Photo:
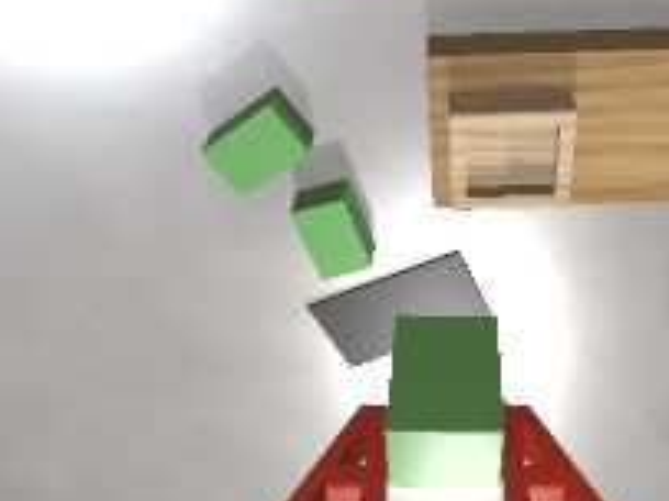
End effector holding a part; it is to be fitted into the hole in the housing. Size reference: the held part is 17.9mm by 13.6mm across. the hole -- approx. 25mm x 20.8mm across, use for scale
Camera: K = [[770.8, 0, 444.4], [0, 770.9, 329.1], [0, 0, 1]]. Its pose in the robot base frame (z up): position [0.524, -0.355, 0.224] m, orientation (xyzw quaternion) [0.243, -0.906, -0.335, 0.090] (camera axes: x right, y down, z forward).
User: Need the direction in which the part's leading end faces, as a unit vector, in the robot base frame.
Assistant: [-0.02, -0.01, -1.00]
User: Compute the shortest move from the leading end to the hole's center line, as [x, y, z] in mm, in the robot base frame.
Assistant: [-20.5, -0.3, 0.0]
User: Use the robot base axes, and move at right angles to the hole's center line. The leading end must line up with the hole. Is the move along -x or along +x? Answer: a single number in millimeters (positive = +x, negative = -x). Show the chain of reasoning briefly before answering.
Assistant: Move right ≈ 16.9 mm, along [-0.81, -0.58, 0.00]
Move to the far side ≈ 11.7 mm, along [-0.58, 0.81, 0.00]
x: 16.9 × -0.81 + 11.7 × -0.58 = -20.5 mm
Final answer: -20.5
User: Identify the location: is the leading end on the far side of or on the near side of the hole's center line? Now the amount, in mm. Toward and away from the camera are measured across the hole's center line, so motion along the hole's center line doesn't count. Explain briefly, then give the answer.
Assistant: Leading end at (446, 343), hole at (511, 163)
Gap along the axis ≈ 85.3 mm
Pushed straight in, it lands at (446, 129)
Its miss has a component of 39.5 px to the near side
Scale that way ≈ 3.39 px/mm
Offset = 39.5 / 3.39 = 11.7 mm
Final answer: Near side, 11.7 mm
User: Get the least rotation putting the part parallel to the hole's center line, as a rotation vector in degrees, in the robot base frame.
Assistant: [0, -1, 0]
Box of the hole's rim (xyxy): [465, 127, 560, 197]
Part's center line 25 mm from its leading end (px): (444, 450)
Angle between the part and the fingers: 1°
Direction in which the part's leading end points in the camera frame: [0.02, -0.65, 0.76]
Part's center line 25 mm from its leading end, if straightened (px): (447, 450)
